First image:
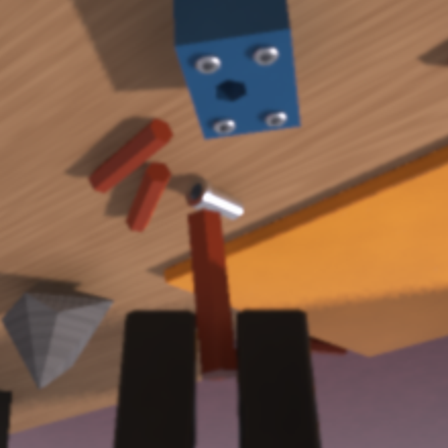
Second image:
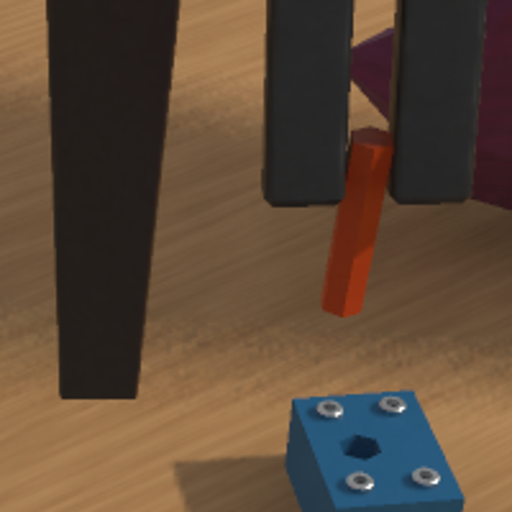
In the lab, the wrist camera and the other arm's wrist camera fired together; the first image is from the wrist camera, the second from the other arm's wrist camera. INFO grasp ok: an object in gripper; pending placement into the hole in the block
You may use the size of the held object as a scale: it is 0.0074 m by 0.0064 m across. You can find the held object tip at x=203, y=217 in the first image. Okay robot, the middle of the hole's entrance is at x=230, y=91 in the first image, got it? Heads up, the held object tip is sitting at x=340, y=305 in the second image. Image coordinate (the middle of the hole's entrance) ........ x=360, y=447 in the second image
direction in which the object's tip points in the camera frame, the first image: [-0.10, -0.89, 0.44]
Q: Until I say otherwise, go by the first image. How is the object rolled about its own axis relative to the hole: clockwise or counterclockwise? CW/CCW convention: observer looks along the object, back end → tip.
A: clockwise
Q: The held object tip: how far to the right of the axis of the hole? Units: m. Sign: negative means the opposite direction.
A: -0.0069
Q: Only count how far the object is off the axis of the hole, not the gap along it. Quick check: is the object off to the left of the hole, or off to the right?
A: It's off to the left.
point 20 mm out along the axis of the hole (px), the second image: x=374, y=352
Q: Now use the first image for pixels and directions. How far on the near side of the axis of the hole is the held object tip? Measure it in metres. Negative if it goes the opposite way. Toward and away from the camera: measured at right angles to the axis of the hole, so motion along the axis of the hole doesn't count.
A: -0.0004
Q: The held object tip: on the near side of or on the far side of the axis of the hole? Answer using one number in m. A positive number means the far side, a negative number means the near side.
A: +0.0004
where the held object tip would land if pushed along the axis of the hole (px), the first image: x=197, y=94
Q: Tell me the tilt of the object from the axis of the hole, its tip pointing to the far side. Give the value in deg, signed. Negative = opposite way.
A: -1.4
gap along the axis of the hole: 0.0297 m
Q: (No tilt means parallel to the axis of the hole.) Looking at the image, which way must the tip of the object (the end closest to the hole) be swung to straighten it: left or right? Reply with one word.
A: right
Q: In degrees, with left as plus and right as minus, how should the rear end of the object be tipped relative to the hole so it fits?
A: +2.5°
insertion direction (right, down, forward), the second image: [0.01, 0.75, 0.66]
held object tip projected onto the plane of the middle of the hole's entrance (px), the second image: x=321, y=448
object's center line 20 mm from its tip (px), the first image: x=213, y=315
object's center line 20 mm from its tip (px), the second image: x=360, y=200
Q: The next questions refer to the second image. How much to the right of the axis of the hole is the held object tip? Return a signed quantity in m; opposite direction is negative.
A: -0.0066
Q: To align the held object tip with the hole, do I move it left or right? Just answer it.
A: right
